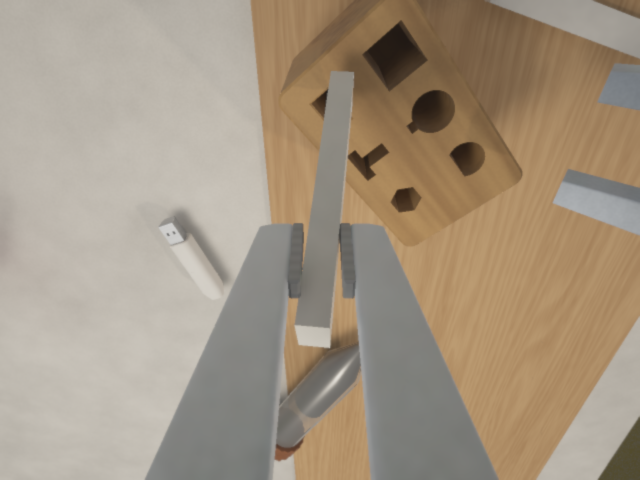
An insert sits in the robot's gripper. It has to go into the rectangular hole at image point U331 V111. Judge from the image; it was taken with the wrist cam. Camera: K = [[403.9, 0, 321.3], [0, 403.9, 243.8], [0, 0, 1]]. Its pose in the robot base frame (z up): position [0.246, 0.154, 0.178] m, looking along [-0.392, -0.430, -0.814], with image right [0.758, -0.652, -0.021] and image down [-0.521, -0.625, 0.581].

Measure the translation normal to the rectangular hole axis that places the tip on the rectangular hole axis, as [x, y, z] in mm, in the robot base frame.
[-7.7, -4.6, 0.0]
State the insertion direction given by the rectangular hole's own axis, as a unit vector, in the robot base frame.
[0.00, 0.00, -1.00]
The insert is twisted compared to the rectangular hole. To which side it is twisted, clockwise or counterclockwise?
Clockwise
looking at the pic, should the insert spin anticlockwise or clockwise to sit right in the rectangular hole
anticlockwise
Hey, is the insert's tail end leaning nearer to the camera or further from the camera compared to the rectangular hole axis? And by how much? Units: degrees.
Further, 22.3 degrees
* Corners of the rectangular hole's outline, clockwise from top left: x=311, y=104, x=327, y=89, x=351, y=118, x=335, y=131
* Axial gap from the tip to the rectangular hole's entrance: 0.0070 m
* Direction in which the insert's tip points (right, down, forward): [0.10, -0.85, 0.52]
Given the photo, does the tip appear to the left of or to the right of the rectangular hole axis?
Right
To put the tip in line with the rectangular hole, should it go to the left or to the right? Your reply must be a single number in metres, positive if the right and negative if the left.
-0.0033
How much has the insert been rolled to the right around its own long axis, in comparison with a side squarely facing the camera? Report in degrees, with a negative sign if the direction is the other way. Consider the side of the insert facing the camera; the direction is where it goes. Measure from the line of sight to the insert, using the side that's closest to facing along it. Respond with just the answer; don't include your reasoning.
-4.4
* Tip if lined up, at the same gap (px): x=331, y=118
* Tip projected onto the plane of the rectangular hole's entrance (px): x=341, y=82
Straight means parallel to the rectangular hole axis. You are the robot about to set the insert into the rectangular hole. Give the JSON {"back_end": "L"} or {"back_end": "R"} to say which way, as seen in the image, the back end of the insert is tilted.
{"back_end": "L"}
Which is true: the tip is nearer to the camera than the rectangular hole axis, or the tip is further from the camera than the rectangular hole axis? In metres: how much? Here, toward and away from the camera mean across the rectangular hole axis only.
Nearer, 0.0083 m
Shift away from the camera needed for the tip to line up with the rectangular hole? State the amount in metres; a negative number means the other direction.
0.0083
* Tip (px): x=342, y=88
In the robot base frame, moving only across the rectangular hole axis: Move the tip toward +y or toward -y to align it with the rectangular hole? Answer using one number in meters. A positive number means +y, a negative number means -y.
-0.0046
